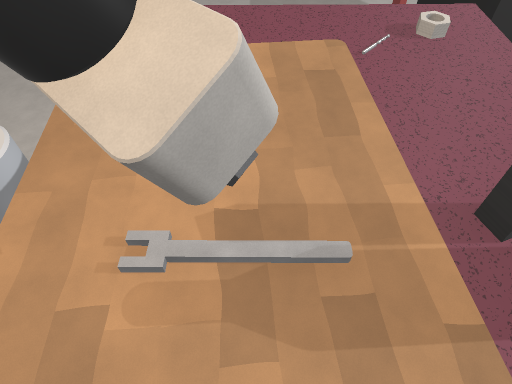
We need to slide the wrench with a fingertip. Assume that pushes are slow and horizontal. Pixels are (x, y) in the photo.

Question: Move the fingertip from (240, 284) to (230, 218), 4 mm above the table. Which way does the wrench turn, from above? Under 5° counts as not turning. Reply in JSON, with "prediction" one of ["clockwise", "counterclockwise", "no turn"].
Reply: {"prediction": "counterclockwise"}
